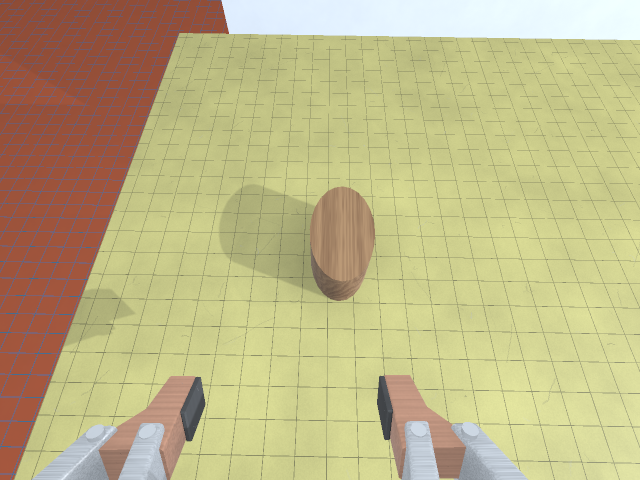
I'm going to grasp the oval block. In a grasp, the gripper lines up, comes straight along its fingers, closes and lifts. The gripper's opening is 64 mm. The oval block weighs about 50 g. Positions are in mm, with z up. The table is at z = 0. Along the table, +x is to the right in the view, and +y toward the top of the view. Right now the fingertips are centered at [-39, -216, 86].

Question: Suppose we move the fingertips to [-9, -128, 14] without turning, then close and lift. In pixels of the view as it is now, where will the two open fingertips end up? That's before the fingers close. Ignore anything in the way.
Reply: [300, 256] and [394, 256]

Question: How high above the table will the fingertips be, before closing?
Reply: 14 mm

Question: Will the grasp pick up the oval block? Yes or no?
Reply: Yes

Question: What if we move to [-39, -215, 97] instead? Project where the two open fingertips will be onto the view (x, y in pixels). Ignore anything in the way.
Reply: [193, 385] and [383, 384]

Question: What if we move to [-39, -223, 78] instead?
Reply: [206, 413] and [376, 412]

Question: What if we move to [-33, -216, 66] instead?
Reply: [231, 393] and [384, 392]

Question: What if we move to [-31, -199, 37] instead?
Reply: [253, 361] and [375, 360]

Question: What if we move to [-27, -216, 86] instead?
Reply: [234, 390] and [408, 389]

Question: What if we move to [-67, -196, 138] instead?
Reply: [40, 291] and [293, 290]

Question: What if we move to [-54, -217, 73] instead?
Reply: [173, 395] and [333, 394]
